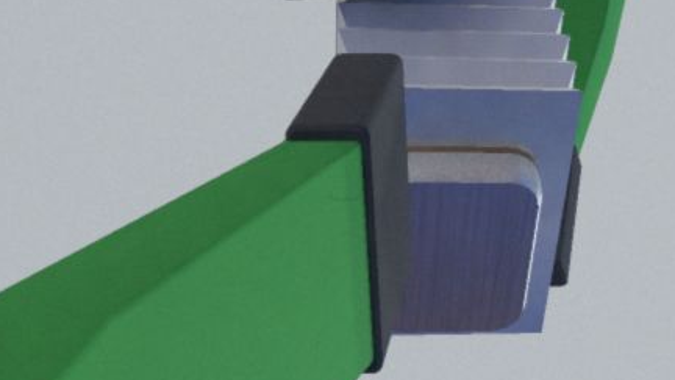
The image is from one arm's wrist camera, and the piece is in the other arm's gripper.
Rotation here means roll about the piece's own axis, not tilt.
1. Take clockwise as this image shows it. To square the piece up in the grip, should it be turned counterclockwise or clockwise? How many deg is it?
counterclockwise, 20°
